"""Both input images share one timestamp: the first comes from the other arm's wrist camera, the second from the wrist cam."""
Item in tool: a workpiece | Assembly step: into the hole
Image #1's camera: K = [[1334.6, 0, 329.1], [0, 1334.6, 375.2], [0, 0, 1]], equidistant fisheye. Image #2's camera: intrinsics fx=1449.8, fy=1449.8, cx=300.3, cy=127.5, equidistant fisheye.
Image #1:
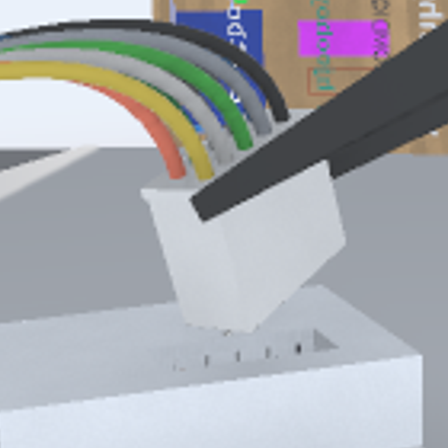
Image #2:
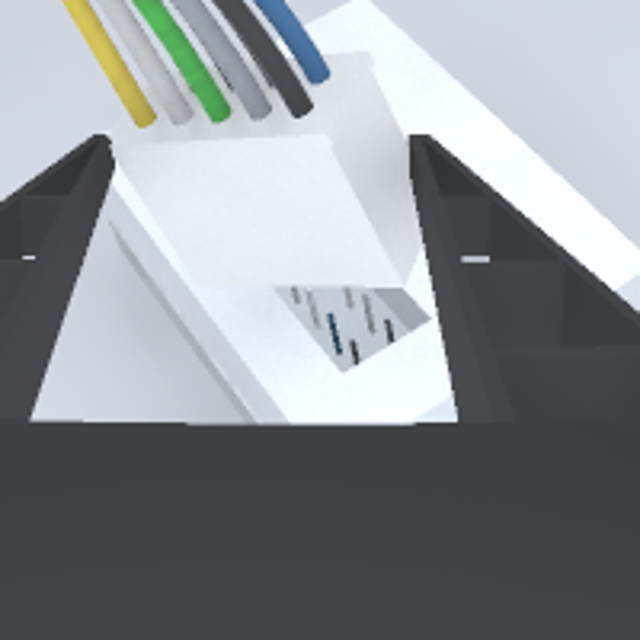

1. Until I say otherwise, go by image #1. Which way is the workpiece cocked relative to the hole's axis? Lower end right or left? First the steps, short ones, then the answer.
Lower end at x=268, y=284
20 mm back along its center line: x=242, y=186
If it were straight, that would be at x=264, y=177
The difference has a component of 22.1 px left
At about 5.6 px/mm, that's 22.1 / 5.6 = 3.9 mm
Its tail end leans asin(3.9 / 20) = 11° that way, so its lower end points right
Final answer: right
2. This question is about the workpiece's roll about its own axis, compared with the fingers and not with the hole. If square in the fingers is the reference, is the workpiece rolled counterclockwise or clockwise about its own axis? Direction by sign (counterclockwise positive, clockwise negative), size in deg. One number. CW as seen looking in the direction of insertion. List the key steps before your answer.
Across its lower end, its midline runs from x=237, y=281 to x=301, y=287
Square in the fingers, that would run from x=231, y=289 to x=306, y=279
So it's rolled about 23° clockwise
Final answer: -23
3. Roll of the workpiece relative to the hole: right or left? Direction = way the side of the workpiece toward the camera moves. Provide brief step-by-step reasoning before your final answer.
Across its lower end, its midline runs from x=237, y=281 to x=301, y=287
Matched to the hole, that would run from x=256, y=270 to x=281, y=298
So it's rolled about 38° right
Final answer: right
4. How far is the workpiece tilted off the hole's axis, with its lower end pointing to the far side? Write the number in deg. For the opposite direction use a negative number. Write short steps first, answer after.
If it were straight, the workpiece would be seen about 76° from end-on
It's seen about 64° from end-on
Its tail end leans 76 - 64 = 12° to the near side, so its lower end points to the far side
Final answer: 12
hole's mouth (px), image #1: x=241, y=348
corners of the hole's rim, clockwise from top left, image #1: x=145, y=348, x=313, y=327, x=339, y=348, x=163, y=371
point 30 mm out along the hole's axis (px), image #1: x=234, y=190
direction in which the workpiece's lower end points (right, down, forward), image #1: [0.21, 0.84, 0.50]
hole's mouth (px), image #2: x=324, y=272
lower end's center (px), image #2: x=316, y=248
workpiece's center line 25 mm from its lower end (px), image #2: x=239, y=115
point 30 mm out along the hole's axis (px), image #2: x=290, y=132
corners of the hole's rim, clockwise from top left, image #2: x=225, y=229, x=307, y=181, x=431, y=319, x=342, y=373
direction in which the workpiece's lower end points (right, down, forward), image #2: [0.40, 0.73, 0.56]
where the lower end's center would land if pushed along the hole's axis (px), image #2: x=328, y=302
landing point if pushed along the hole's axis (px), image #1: x=271, y=348
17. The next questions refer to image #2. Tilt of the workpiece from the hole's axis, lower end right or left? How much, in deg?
right, 13°
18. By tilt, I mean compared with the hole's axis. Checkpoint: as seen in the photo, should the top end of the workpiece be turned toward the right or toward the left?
right
